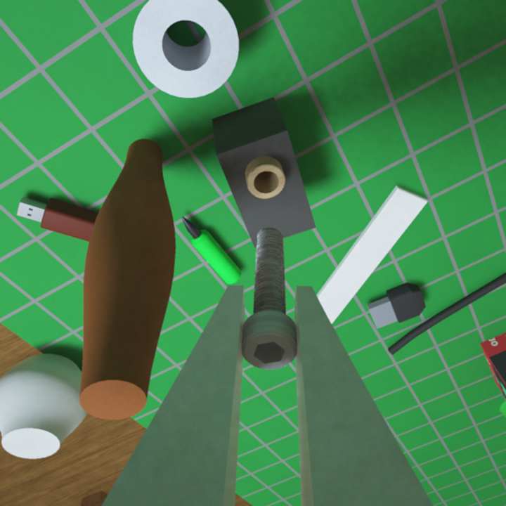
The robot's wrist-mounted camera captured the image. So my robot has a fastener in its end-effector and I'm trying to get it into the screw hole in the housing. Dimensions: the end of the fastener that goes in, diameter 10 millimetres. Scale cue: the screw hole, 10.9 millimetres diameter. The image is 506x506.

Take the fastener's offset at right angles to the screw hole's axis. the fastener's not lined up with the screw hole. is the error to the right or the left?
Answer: to the left

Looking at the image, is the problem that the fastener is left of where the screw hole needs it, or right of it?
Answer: It's left of it.

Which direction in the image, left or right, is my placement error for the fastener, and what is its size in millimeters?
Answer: Left, 4 mm

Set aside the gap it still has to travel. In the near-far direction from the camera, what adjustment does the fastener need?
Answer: Move it nearer the camera.

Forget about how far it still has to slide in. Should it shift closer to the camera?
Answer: Yes

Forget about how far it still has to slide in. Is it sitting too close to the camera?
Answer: No

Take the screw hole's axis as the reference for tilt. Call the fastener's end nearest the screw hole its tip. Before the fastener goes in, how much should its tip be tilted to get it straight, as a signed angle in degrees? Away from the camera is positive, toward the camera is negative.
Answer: -5°

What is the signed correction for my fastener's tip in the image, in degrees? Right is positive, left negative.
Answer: -8°
